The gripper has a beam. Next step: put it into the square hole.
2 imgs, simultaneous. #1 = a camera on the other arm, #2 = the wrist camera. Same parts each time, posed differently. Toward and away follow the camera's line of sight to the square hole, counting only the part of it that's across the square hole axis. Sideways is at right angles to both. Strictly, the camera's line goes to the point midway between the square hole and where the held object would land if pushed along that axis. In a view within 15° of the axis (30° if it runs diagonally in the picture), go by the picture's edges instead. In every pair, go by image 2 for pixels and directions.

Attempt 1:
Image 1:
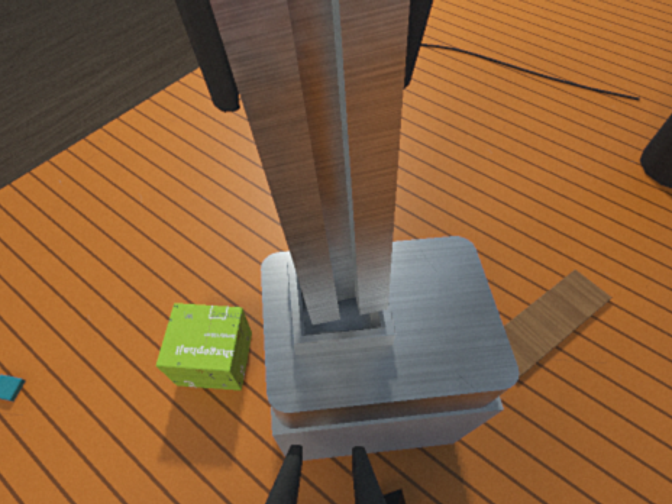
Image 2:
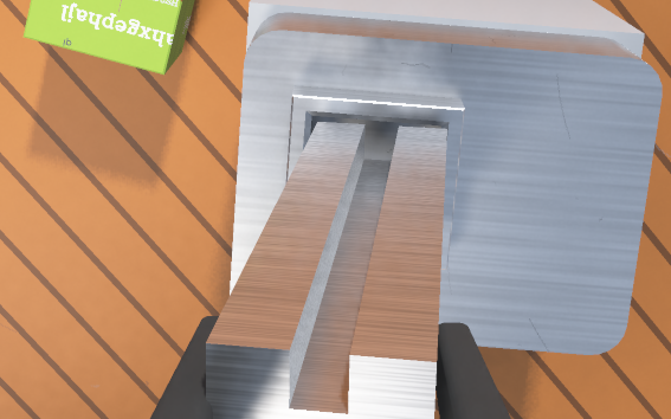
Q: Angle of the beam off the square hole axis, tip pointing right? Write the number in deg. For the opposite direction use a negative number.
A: 6
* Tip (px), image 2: (379, 186)
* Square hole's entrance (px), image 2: (371, 184)
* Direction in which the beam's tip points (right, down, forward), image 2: [0.13, -0.21, 0.97]
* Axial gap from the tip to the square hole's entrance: 5.4 mm

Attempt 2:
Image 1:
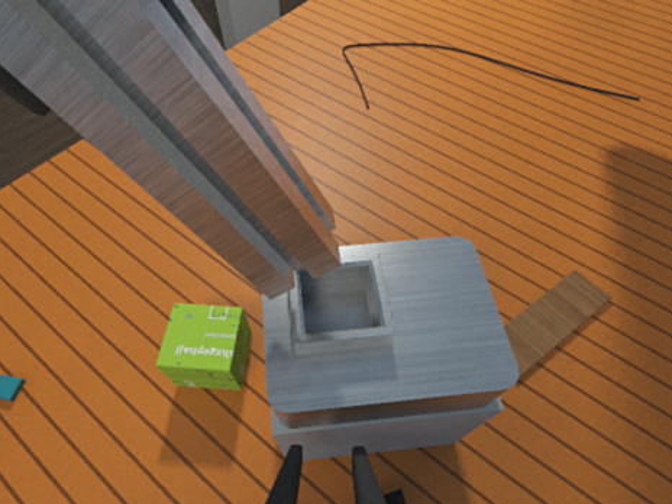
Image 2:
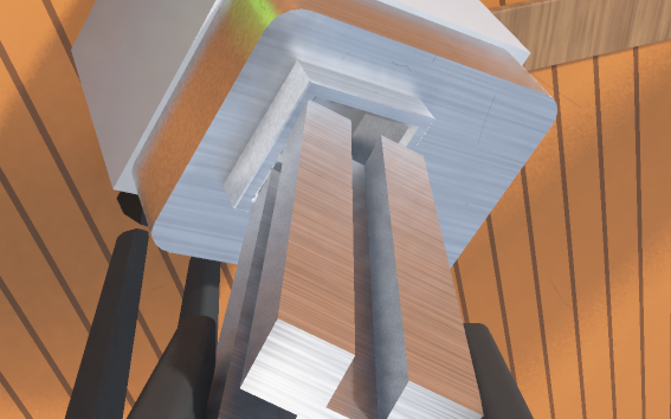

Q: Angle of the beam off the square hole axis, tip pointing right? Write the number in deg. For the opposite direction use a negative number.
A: 10

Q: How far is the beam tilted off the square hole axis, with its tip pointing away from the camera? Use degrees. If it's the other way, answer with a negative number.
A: 28
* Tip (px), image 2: (336, 182)
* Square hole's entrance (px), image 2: (336, 163)
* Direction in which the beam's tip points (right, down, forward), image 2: [0.02, -0.22, 0.97]
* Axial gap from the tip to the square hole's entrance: 20.5 mm

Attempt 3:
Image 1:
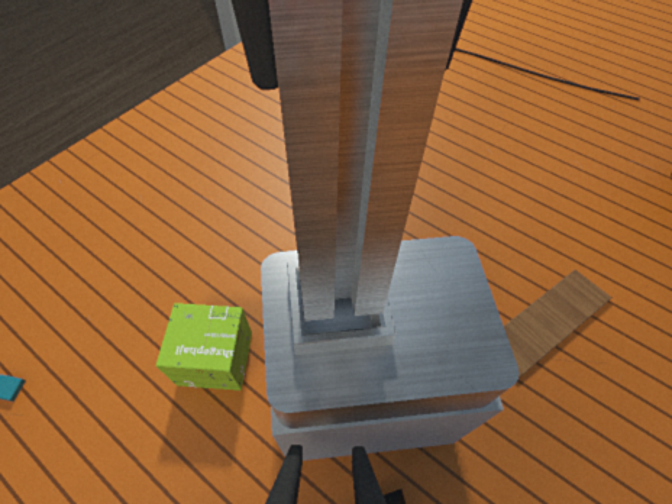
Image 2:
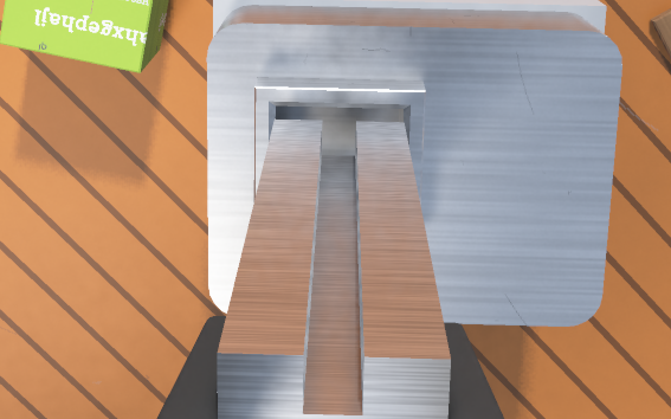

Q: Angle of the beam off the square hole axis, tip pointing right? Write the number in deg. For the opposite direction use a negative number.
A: 0

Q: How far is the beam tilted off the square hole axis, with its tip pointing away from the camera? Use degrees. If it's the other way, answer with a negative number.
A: 0
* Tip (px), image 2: (337, 182)
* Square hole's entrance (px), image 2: (338, 170)
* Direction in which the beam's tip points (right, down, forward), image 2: [0.02, -0.22, 0.97]
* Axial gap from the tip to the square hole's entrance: 8.3 mm
